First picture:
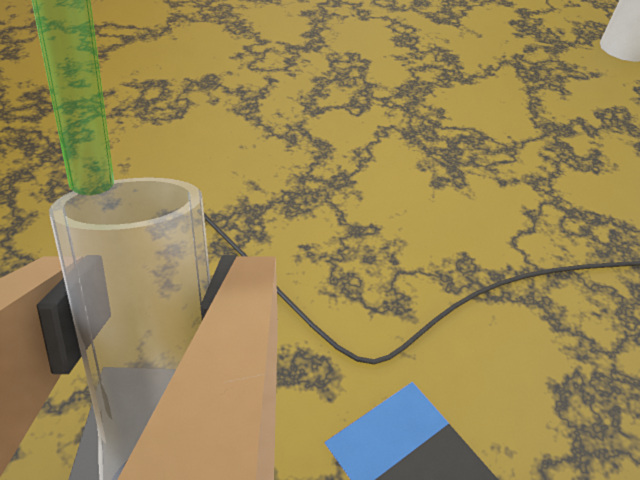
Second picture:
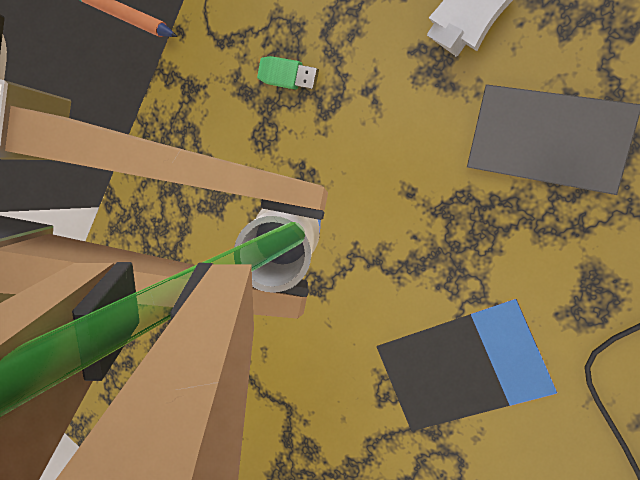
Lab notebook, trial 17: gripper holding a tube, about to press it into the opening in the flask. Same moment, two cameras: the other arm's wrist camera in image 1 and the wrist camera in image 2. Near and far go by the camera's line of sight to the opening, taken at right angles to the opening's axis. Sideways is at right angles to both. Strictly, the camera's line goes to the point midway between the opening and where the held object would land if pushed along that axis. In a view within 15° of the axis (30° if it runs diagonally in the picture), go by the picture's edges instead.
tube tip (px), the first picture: (91, 182)
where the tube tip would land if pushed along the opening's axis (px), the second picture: (294, 233)
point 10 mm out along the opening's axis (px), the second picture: (267, 261)
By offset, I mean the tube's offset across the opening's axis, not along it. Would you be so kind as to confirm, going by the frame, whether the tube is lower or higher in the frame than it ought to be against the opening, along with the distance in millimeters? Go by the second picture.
Higher, 4.9 mm
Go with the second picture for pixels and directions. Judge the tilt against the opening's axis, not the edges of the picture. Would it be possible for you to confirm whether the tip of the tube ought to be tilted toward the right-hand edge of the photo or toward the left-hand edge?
It ought to be tilted toward the left-hand edge.
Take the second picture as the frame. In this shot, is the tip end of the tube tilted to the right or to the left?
It's tilted to the right.
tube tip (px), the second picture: (293, 233)
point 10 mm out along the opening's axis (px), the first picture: (115, 119)
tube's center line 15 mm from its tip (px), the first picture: (73, 73)
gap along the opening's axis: 1.0 mm
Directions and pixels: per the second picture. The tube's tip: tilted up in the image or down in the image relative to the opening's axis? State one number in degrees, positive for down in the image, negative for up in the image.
-5.0
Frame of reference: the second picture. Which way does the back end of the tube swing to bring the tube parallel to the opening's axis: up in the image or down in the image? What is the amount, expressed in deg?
5.0° up
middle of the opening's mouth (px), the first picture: (128, 200)
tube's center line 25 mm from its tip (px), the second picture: (242, 259)
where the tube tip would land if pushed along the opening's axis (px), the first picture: (93, 189)
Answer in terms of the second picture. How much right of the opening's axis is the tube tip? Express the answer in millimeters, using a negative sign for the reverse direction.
5.0
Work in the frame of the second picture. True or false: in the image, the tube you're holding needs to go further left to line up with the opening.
True
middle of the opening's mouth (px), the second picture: (272, 254)
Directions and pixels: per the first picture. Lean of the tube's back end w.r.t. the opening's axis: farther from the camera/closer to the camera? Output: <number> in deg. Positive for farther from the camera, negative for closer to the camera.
-19.5
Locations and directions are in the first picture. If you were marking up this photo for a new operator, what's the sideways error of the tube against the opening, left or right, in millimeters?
Left, 3.9 mm
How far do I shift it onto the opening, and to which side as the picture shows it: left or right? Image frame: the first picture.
3.9 mm to the right
